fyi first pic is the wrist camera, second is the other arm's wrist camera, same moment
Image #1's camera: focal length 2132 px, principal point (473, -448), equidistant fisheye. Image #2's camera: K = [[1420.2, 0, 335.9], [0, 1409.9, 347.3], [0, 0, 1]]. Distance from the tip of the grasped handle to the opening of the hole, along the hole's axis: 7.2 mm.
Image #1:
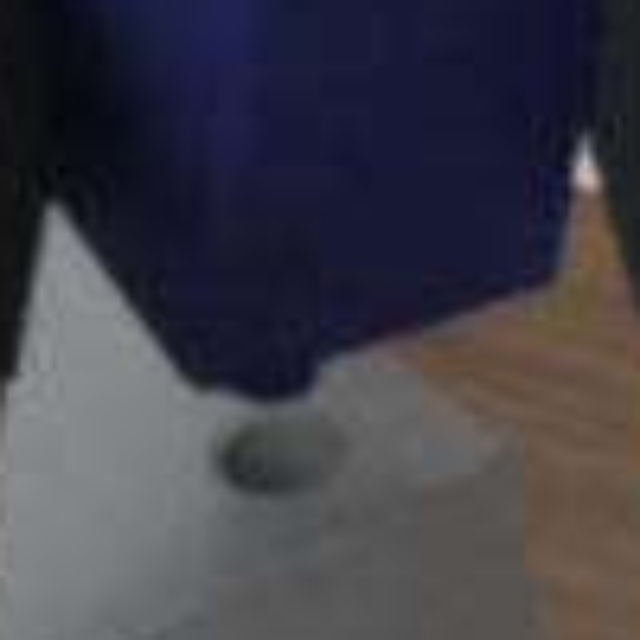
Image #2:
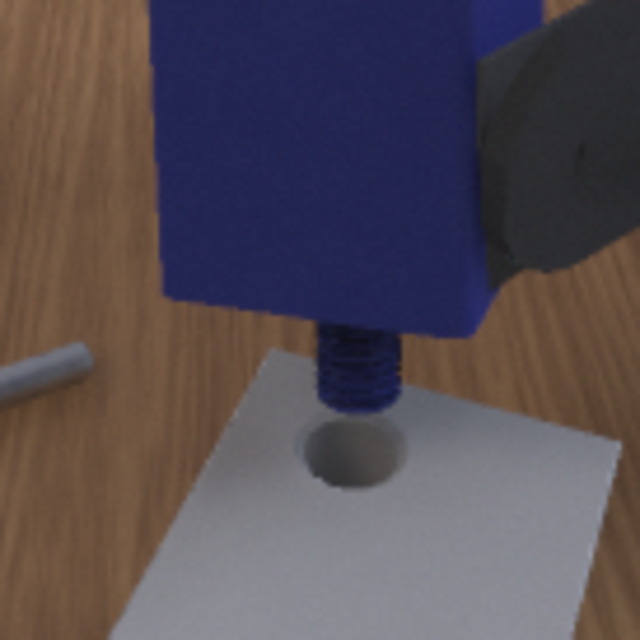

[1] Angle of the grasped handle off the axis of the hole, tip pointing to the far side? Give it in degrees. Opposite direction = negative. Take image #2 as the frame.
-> -14
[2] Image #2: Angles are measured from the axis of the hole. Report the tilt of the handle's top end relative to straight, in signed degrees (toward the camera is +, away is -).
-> -14°
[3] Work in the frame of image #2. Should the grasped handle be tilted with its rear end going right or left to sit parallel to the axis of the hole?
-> right
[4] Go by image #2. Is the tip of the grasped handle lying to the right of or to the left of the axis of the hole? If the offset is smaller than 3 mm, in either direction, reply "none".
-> none
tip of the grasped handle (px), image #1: (263, 368)
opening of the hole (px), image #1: (281, 446)
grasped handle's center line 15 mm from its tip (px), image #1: (284, 203)
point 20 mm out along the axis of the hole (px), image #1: (237, 215)
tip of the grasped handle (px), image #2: (358, 395)
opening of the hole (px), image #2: (351, 447)
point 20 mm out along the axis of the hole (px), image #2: (367, 289)
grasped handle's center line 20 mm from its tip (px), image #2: (358, 194)
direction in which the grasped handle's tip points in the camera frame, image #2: [0.01, 0.88, 0.47]
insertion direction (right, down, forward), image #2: [-0.06, 0.74, 0.67]
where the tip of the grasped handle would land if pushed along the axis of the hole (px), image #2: (353, 448)
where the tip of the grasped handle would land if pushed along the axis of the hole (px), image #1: (279, 447)
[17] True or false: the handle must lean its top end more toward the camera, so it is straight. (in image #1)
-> False
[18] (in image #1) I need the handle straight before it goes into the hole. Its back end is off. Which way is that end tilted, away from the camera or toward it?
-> Toward the camera.
